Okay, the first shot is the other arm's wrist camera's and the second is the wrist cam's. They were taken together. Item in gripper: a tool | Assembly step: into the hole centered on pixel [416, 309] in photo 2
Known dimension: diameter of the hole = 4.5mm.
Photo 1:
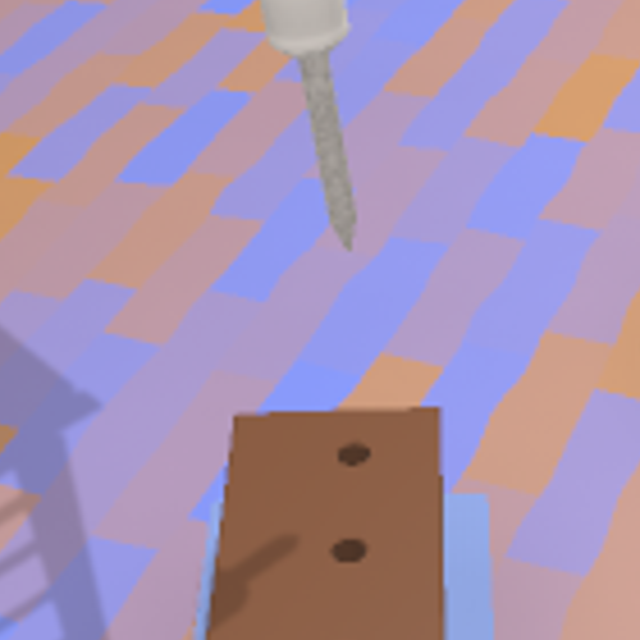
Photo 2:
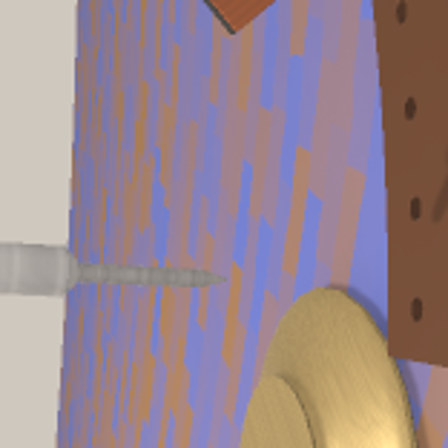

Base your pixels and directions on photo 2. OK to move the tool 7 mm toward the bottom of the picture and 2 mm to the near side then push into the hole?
No. Swing the tool's tail end 4° toward the bottom of the picture and 5° to the far side, pivoting on its tip. Then make that move, and push it straight in.
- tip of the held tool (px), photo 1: (348, 250)
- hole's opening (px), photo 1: (353, 453)
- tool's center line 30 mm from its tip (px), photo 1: (308, 33)
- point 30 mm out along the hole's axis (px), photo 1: (338, 274)
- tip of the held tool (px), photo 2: (226, 279)
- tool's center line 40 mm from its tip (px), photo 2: (5, 268)
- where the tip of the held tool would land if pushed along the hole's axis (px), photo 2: (410, 272)
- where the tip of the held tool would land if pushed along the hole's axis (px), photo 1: (366, 486)
